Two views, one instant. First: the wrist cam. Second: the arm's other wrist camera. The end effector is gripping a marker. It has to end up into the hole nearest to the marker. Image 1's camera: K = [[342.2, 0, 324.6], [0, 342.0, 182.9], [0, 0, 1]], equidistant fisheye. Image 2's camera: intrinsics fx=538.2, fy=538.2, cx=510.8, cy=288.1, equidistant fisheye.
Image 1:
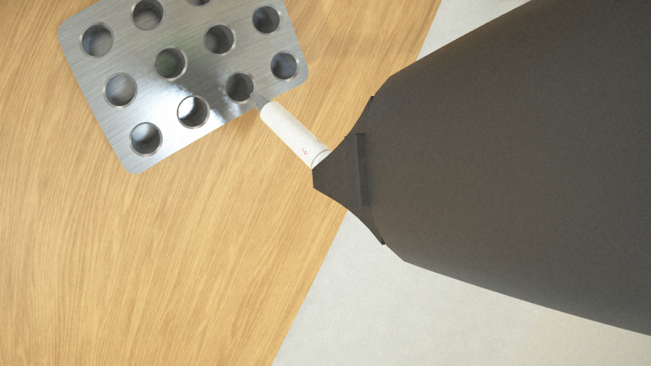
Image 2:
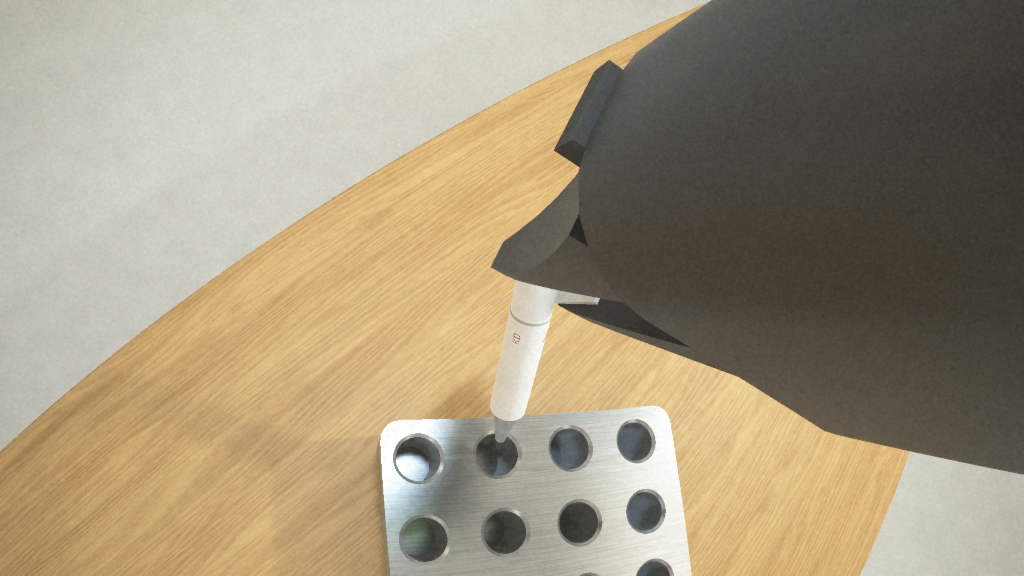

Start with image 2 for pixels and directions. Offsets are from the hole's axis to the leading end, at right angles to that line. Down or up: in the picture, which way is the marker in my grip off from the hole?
up
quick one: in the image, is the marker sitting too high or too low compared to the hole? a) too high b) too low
a
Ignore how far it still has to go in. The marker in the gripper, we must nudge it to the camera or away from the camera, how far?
Away from the camera, 1.1 mm.
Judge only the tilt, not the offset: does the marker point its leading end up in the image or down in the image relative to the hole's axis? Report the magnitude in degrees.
Down, 28.2°
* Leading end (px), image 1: x=247, y=89
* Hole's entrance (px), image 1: x=240, y=87
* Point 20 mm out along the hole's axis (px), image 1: x=248, y=88
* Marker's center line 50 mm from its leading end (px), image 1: x=283, y=123
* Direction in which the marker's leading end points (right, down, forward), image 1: [-0.63, -0.63, 0.44]
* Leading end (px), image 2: x=497, y=448
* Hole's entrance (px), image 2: x=497, y=454
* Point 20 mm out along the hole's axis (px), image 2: x=508, y=449
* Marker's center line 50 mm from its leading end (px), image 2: x=513, y=383
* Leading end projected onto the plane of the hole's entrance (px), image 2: x=493, y=449
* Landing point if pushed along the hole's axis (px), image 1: x=244, y=89
